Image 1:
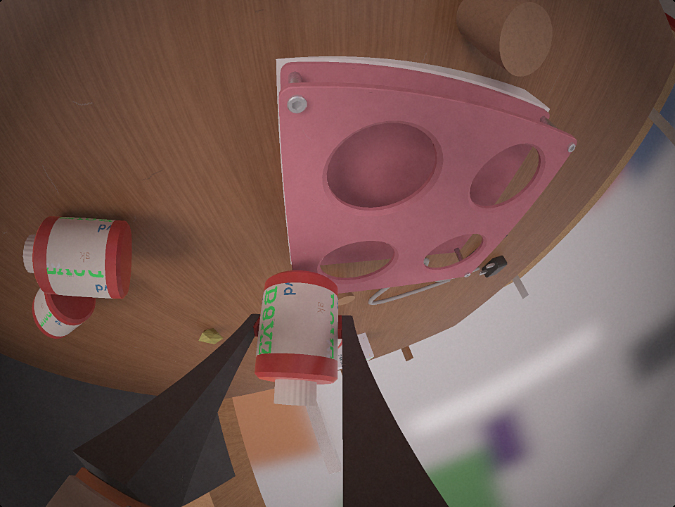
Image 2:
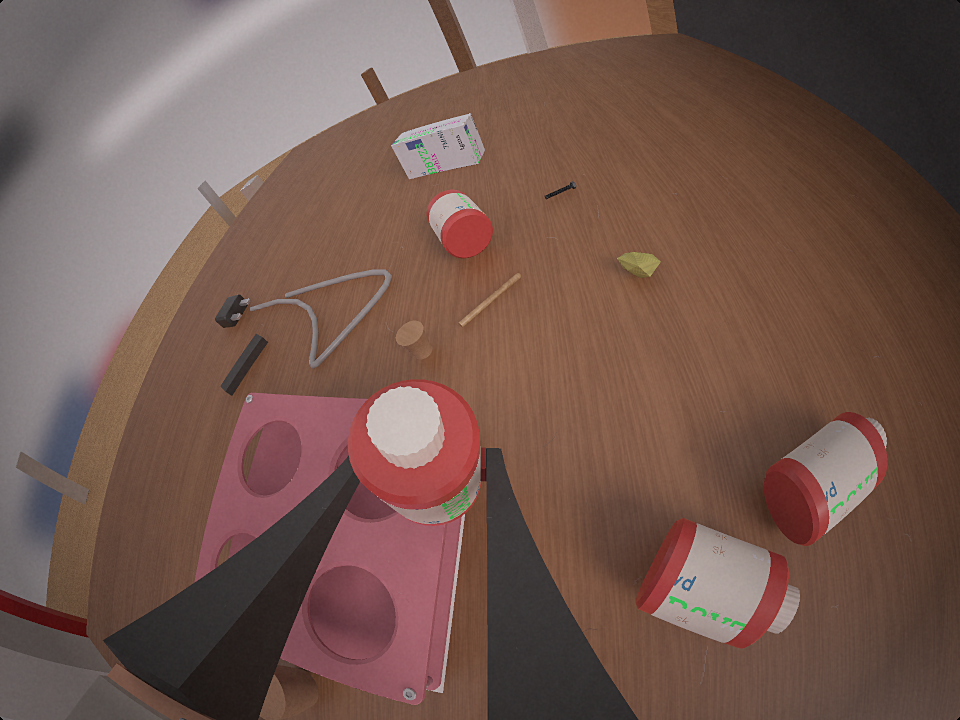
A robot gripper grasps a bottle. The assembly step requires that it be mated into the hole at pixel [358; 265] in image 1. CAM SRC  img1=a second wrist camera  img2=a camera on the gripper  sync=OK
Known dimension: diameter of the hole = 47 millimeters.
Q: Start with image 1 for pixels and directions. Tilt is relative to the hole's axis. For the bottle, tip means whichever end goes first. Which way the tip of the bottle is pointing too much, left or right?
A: It points too much to the right.

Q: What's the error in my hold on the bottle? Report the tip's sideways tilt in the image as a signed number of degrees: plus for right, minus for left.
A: 9°

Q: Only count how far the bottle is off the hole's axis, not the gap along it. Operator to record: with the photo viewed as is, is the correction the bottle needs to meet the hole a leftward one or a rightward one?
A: Rightward

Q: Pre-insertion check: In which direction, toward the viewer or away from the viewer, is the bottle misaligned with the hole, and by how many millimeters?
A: Toward the viewer, 8.5 mm

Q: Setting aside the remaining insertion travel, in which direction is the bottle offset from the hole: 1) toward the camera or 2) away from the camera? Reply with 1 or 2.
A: 1

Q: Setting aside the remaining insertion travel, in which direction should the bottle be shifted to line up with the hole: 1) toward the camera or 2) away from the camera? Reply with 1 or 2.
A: 2
